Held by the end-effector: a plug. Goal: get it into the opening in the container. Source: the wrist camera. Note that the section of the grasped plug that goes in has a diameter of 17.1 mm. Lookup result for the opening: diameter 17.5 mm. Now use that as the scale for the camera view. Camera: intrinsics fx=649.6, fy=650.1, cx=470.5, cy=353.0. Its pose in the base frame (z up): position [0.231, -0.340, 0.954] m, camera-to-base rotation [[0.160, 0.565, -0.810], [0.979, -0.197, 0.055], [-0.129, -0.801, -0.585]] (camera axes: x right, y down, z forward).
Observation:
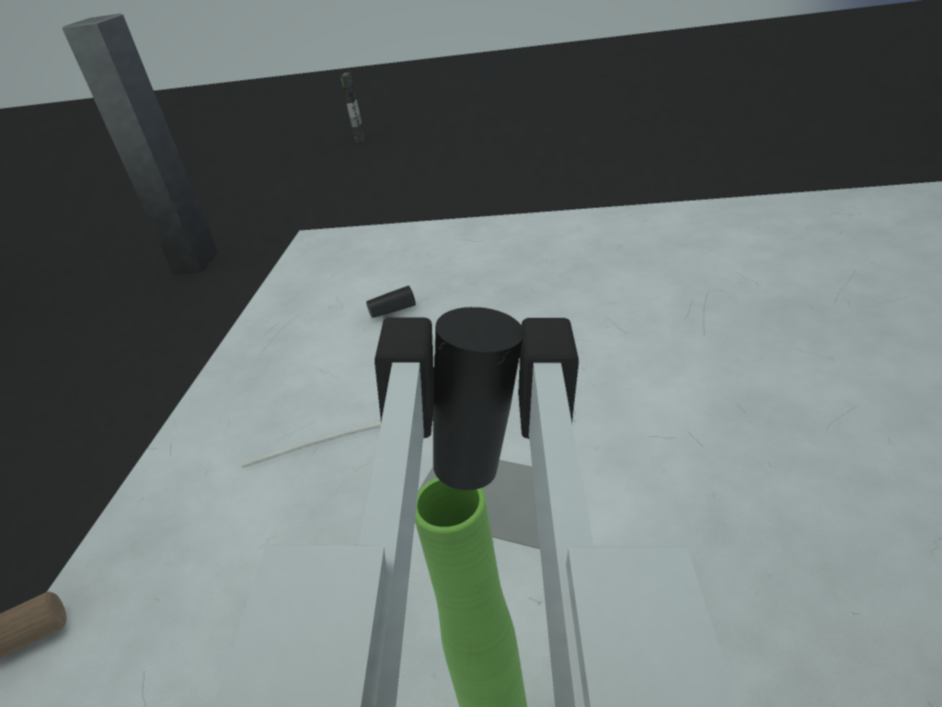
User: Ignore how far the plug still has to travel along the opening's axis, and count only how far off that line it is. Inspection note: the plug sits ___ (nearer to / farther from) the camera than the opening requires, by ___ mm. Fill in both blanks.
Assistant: Nearer to, 15.3 mm

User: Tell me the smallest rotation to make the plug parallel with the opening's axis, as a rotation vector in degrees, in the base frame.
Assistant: [13, 2, 0]

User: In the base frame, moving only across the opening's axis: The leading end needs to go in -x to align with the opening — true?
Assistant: Yes

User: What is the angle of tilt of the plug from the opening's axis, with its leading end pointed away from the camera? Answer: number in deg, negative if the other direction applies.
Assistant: -1.5

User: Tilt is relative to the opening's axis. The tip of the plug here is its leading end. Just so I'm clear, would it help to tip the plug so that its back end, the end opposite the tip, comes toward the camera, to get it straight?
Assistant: Yes

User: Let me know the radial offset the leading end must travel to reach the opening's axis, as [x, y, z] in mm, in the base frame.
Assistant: [-15.3, -6.1, 0.0]

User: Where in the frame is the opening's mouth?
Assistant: x=448, y=501

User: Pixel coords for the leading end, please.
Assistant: x=465, y=467

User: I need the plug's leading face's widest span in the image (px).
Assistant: 64 px

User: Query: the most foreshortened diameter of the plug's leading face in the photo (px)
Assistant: 43 px

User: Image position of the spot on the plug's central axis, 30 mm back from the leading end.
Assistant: x=476, y=360

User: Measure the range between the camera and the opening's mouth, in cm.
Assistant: 18.5 cm

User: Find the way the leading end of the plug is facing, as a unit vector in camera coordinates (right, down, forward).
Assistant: [-0.08, 0.84, 0.54]

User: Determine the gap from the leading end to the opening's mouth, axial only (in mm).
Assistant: 27.2 mm

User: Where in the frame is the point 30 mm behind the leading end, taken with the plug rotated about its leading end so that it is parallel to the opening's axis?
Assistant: x=445, y=366

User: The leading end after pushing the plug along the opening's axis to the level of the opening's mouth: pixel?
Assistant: x=479, y=540

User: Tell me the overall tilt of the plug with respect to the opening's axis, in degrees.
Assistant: 12.7°
